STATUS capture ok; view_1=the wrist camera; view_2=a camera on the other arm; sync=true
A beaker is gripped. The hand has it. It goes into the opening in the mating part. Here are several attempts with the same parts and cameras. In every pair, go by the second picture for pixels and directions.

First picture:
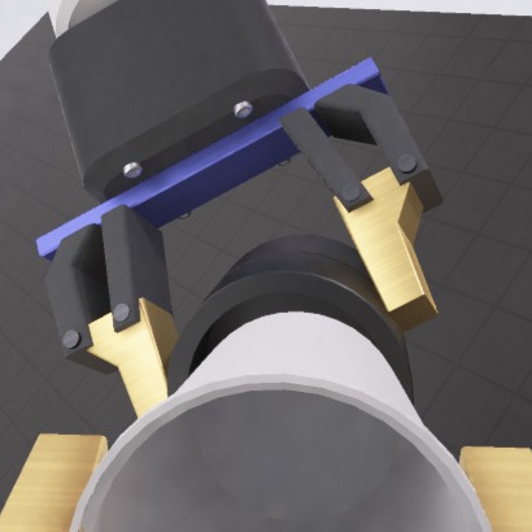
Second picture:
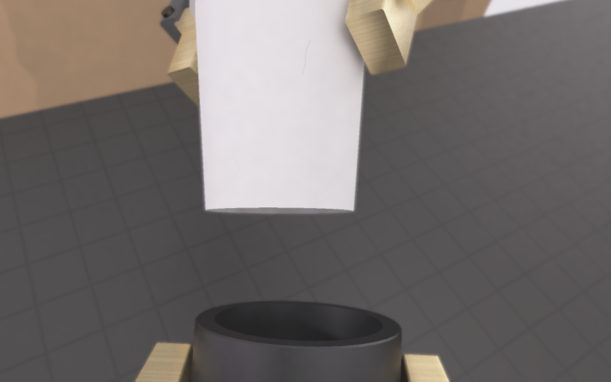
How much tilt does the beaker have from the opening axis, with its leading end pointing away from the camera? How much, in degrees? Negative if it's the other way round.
-1
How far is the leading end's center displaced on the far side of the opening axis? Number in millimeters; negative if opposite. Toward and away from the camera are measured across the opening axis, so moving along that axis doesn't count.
-2.5

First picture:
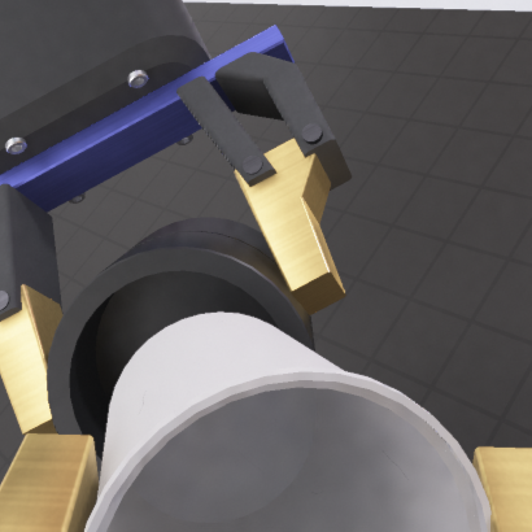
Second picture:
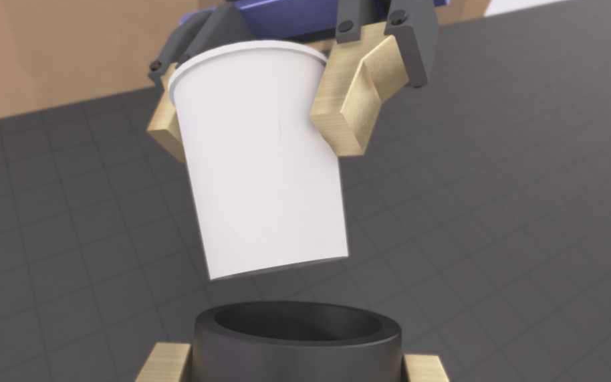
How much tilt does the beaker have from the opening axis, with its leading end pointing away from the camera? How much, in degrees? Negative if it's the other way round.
-7
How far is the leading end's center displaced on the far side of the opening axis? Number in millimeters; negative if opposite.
+6.5

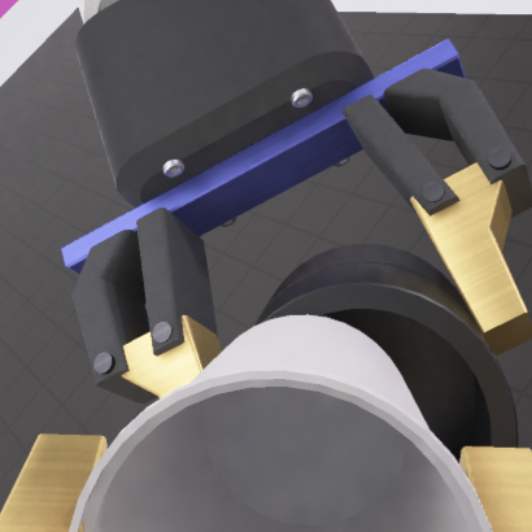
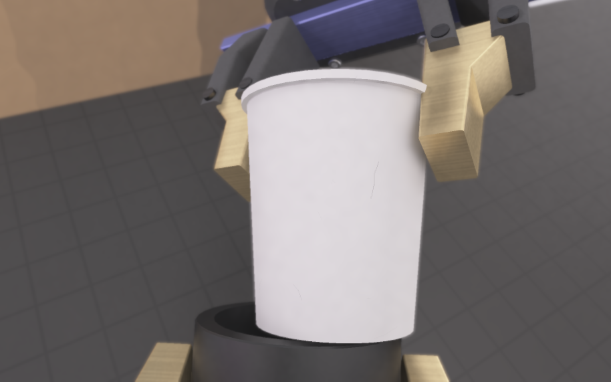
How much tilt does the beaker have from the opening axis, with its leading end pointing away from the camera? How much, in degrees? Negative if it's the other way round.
-1
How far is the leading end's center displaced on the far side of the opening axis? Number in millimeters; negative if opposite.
-6.2

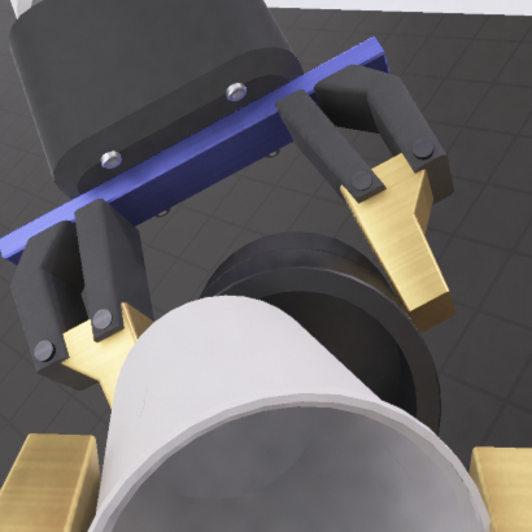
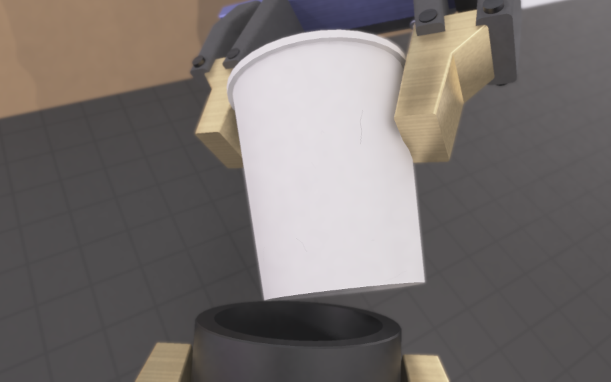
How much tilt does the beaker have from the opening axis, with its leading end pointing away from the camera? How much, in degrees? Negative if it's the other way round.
-11
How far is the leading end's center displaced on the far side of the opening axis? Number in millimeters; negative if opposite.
-10.0

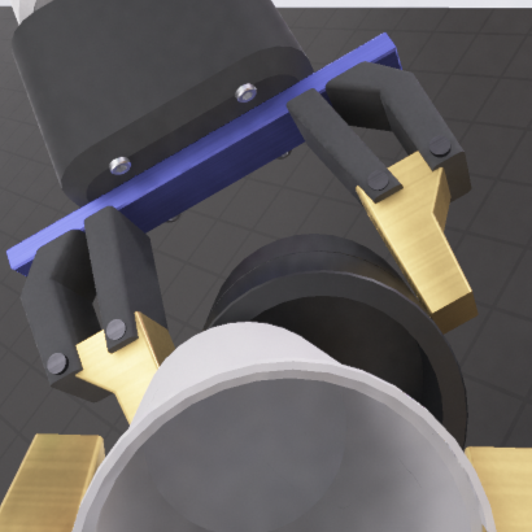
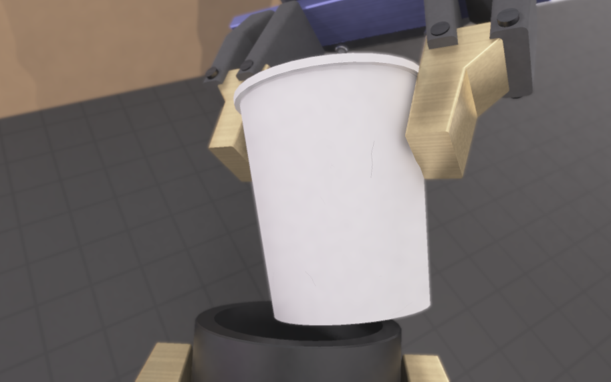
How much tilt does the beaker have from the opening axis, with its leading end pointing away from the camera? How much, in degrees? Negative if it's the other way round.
-1
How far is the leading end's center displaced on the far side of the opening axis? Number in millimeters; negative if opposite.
-5.2
